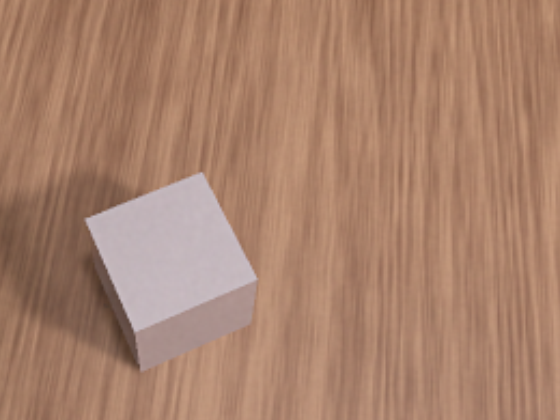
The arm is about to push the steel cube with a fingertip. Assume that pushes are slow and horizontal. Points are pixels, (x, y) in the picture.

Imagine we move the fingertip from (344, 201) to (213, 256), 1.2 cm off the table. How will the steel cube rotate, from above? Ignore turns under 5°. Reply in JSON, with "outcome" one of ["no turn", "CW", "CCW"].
{"outcome": "no turn"}
